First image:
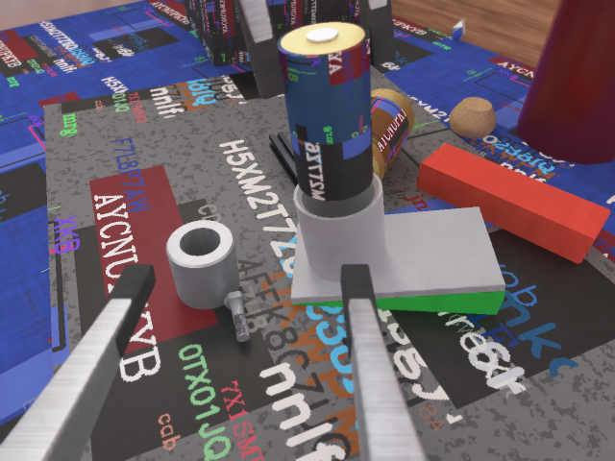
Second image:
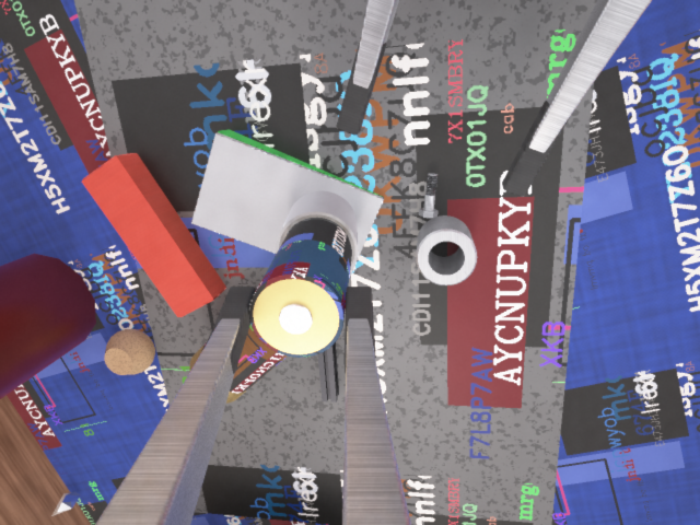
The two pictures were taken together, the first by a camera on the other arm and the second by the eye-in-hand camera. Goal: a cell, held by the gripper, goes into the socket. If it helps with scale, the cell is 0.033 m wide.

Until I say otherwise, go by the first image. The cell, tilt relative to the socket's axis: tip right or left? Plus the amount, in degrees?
Left, 3 degrees
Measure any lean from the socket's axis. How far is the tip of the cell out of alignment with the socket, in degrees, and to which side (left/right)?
3 degrees, left
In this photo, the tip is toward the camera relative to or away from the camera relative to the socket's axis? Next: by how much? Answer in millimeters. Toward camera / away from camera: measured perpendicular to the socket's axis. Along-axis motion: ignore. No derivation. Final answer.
Toward, 3.4 mm
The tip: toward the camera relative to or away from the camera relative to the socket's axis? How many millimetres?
Toward, 3.4 mm
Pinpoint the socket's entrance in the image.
[337, 190]
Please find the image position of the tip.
[335, 178]
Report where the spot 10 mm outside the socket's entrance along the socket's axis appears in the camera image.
[334, 172]
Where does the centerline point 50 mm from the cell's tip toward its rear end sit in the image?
[325, 67]
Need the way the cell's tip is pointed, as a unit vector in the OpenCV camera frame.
[0.12, 0.74, 0.66]
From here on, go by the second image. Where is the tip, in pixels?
[317, 252]
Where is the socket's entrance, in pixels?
[317, 251]
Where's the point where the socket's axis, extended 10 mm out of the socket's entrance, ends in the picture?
[315, 259]
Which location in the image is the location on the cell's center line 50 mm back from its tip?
[301, 302]
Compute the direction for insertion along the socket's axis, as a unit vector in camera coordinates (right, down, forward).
[0.00, -0.38, 0.93]
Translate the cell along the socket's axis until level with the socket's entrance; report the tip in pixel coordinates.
[318, 245]
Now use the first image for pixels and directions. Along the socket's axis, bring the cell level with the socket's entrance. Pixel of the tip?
[337, 194]
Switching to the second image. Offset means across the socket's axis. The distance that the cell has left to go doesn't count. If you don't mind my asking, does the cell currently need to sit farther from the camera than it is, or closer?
farther
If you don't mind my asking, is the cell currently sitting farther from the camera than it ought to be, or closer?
closer
